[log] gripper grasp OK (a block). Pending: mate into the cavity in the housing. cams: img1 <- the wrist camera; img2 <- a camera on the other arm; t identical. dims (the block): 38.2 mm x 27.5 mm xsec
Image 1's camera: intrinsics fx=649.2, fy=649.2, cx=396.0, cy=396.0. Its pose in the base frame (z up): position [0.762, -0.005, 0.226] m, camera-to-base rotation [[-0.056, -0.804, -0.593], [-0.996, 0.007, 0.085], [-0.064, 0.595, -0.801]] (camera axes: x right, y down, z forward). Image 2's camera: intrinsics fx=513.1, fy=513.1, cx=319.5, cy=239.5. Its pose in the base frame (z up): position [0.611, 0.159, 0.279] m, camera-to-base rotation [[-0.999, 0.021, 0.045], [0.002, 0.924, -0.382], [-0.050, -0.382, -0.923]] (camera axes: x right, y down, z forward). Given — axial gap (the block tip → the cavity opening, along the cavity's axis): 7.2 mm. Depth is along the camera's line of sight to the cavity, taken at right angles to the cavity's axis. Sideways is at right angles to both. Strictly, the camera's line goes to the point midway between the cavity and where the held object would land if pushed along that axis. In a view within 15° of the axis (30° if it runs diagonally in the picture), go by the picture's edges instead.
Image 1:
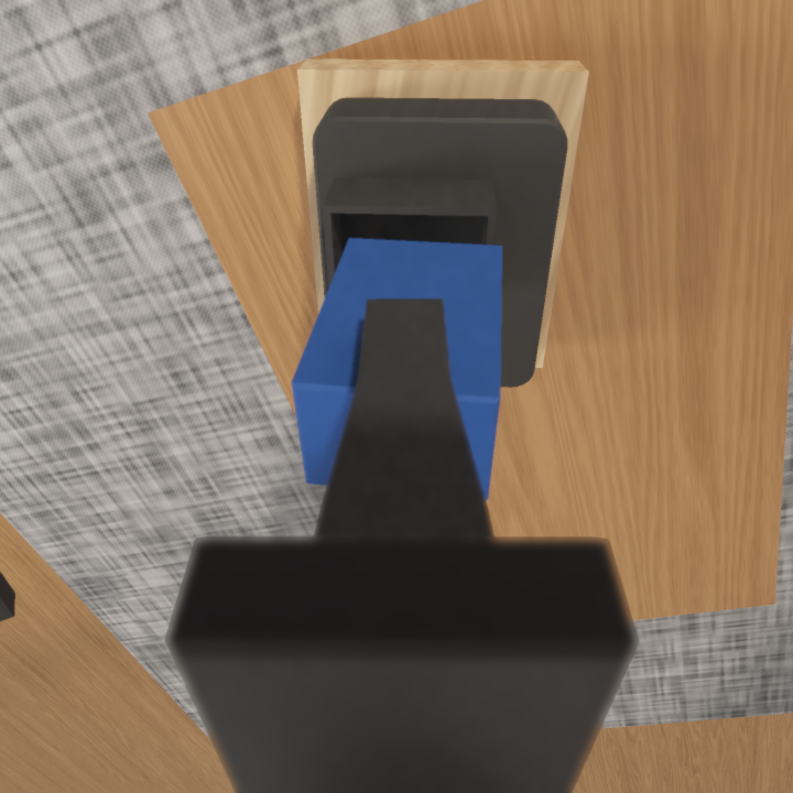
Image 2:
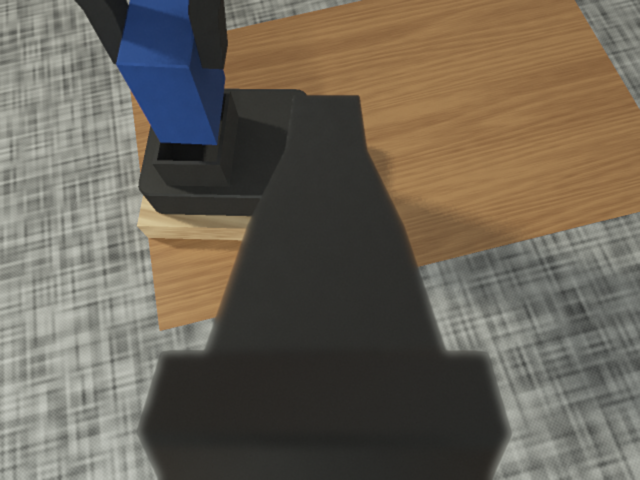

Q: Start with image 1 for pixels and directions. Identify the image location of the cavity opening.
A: (408, 268)
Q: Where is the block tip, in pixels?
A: (424, 288)
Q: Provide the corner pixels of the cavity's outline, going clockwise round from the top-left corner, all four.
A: (330, 213), (488, 216), (479, 318), (337, 314)
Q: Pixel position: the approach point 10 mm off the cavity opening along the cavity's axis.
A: (406, 284)
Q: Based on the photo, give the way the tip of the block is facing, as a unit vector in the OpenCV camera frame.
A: [0.13, -0.64, 0.76]
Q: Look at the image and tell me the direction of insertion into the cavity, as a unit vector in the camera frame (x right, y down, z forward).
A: [0.06, -0.60, 0.80]
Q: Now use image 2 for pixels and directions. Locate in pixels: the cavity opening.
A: (192, 126)
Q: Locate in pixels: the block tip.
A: (194, 110)
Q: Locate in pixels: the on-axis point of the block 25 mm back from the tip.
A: (181, 79)
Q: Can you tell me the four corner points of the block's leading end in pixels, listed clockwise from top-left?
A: (173, 77), (224, 79), (215, 144), (162, 141)
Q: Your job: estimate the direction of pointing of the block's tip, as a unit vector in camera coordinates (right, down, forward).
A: [-0.01, 0.32, 0.95]
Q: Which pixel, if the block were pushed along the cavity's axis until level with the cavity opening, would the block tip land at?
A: (198, 118)
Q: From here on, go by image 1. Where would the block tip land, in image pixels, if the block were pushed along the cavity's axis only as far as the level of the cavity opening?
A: (424, 276)
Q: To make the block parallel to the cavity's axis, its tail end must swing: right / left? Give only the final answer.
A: Right
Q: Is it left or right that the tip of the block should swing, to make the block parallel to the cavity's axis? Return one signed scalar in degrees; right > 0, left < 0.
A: -4
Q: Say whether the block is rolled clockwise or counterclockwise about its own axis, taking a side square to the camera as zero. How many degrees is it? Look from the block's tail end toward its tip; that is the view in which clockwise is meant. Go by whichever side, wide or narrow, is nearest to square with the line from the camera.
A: 8 deg counterclockwise
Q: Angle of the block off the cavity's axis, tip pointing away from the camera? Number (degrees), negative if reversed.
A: -4
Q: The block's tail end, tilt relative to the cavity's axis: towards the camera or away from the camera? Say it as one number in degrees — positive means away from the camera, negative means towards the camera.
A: +4
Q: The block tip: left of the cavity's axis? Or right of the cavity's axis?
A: Right
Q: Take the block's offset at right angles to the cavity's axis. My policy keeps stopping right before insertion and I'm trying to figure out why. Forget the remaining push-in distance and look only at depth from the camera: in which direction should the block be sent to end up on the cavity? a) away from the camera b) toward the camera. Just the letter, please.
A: b
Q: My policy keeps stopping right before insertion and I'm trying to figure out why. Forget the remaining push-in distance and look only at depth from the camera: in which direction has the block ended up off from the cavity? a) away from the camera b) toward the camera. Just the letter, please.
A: a
